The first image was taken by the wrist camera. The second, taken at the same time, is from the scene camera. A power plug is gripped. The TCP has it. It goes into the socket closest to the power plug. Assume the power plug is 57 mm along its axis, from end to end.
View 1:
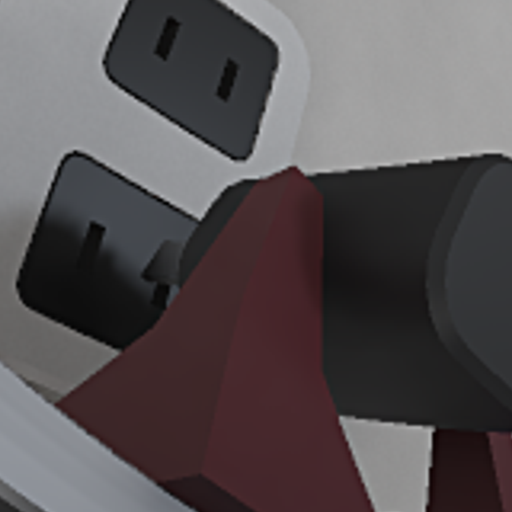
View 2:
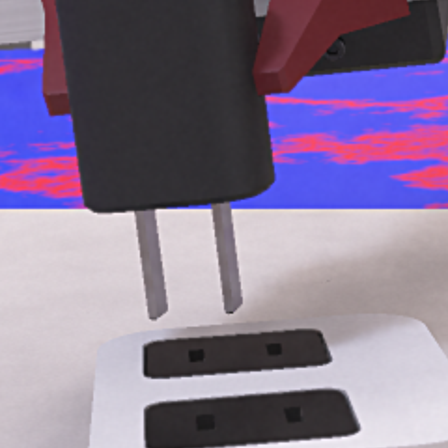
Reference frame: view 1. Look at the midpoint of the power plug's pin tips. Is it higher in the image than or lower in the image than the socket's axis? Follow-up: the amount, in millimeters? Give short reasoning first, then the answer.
Tip at [184, 290], socket at [128, 266]
Gap along the axis ≈ 6.7 mm
Pushed straight in, it lands at [158, 291]
Its miss has a component of 26.4 px toward the bottom of the picture
Scale that way ≈ 6.93 px/mm
Offset = 26.4 / 6.93 = 3.8 mm
=> 3.8 mm lower
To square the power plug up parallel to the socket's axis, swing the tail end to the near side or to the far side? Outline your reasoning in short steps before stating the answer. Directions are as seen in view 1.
If it were straight, the power plug would be seen about 34° from end-on
It's seen about 36° from end-on
Its tail end leans 36 - 34 = 2° to the far side, so its tip points to the near side
=> near side
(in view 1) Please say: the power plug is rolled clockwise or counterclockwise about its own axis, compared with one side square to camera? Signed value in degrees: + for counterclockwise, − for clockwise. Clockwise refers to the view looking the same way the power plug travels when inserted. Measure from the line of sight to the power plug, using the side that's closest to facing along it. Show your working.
Across its tip, its midline runs from [173, 308] to [195, 273]
Square to the camera, that would run from [184, 312] to [185, 268]
So it's rolled about 35° clockwise
=> -35
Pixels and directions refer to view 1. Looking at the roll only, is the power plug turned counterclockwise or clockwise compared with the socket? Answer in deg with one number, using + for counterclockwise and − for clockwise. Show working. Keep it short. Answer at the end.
Across its tip, its midline runs from [173, 308] to [195, 273]
Matched to the socket, that would run from [178, 311] to [191, 270]
So it's rolled about 17° clockwise
=> -17
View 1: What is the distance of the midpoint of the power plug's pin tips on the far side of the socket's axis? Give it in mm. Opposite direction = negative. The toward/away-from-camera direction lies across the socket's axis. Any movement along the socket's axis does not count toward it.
4.7
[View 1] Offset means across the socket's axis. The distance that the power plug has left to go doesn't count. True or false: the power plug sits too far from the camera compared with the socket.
True
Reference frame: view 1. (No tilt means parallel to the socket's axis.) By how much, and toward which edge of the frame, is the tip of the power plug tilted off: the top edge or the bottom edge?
4° toward the top edge
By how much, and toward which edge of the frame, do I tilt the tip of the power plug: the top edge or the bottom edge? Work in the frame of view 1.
4° toward the bottom edge
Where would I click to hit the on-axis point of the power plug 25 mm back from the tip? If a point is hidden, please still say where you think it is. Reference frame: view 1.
[308, 299]
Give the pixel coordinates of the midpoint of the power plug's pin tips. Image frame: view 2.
[196, 313]
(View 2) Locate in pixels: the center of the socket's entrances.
[235, 352]
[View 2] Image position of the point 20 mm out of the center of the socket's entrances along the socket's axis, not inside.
[228, 232]
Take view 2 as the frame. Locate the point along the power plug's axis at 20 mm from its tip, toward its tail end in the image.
[180, 192]
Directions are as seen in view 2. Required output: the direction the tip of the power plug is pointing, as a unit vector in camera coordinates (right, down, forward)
[0.11, 0.98, 0.15]
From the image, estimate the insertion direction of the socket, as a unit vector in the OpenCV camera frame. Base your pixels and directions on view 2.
[0.04, 0.98, 0.20]
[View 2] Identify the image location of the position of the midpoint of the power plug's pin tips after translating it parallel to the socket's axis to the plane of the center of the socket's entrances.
[199, 353]
